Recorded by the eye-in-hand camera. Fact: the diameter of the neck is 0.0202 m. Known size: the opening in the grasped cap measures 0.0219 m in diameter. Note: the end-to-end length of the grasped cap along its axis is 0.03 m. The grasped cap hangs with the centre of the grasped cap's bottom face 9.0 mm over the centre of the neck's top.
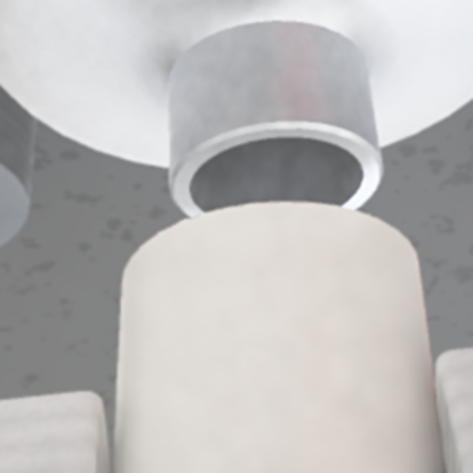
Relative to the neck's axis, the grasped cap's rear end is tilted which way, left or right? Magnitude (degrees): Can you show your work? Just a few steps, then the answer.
Leading end at (271, 276)
10 mm back along its center line: (276, 391)
If it were straight, that would be at (279, 392)
The difference has a component of 3.2 px left
At about 12.1 px/mm, that's 3.2 / 12.1 = 0.3 mm
Its rear end leans asin(0.3 / 10) = 2° that way, so its leading end points right
=> Left, 2°
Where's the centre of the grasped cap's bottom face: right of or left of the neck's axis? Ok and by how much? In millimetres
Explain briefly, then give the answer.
Leading end at (271, 276), neck at (277, 184)
Gap along the axis ≈ 9.0 mm
Pushed straight on, it lands at (265, 184)
Its miss has a component of 11.9 px left
Scale that way ≈ 10.64 px/mm
Offset = 11.9 / 10.64 = 1.1 mm
=> Left, 1.1 mm
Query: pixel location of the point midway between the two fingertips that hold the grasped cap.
(276, 463)
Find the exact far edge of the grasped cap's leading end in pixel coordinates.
(276, 341)
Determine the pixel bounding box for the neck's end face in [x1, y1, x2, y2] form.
[174, 128, 378, 234]
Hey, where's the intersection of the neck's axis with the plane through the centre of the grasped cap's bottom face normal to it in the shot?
(284, 275)
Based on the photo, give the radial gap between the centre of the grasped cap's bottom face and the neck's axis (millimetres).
1.1 mm
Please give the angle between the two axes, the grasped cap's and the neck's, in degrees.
2°
